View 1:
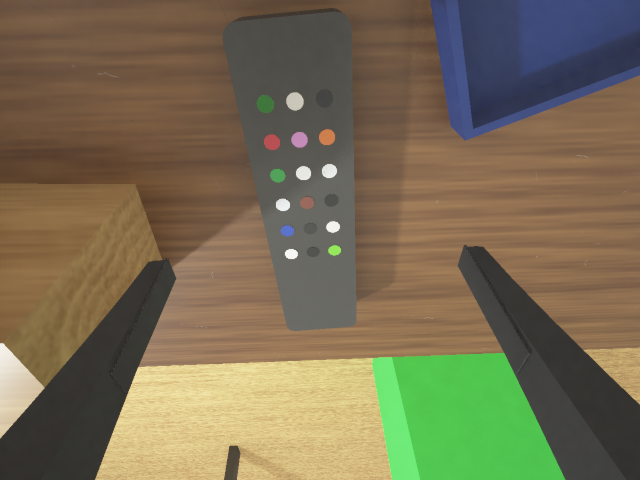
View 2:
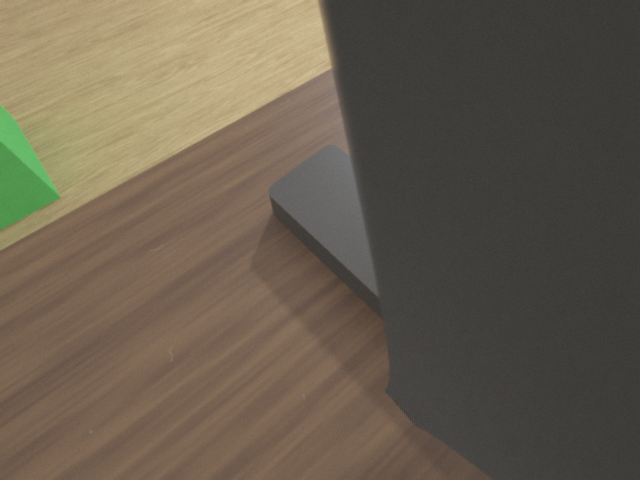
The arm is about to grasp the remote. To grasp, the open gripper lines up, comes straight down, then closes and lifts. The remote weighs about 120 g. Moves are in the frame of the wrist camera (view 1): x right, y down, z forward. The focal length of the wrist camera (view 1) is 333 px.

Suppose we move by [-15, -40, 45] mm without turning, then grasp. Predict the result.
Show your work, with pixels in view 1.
Open fingertips: [182, 177] and [389, 168]
Their height above the table: 13 mm
Way in: clear.
The fingers overlap it by 6 mm from their tips.
Width at the pads: 48 mm
Once gripped, the pads press on it about 5° from head-on.
Weight: about 120 g
Center of mass: [309, 212], 26 mm horizontally from the middle of where it's gripped
The pads can hold that.
Answer: It's held firmly, and lifts cleanly.
